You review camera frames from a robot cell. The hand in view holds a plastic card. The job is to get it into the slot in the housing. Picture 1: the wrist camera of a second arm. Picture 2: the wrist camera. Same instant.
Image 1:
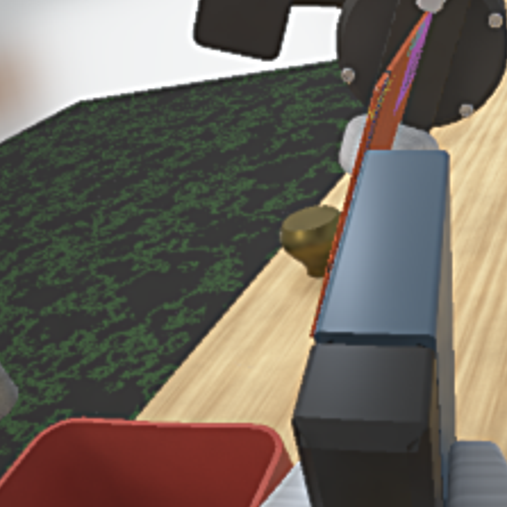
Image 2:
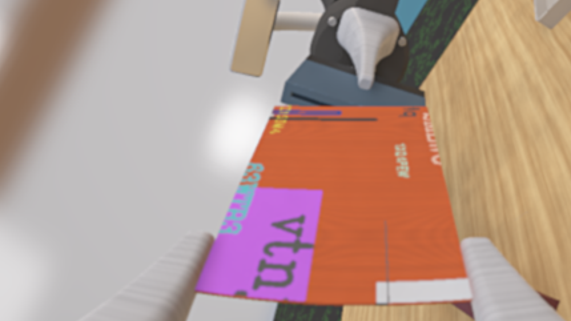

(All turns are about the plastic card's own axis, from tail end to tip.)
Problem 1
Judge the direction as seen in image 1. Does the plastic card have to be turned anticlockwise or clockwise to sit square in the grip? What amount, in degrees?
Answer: 0°
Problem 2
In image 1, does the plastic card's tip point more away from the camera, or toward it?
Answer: toward
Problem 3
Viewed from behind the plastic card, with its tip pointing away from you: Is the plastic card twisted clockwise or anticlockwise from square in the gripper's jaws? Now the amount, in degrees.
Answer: 0°
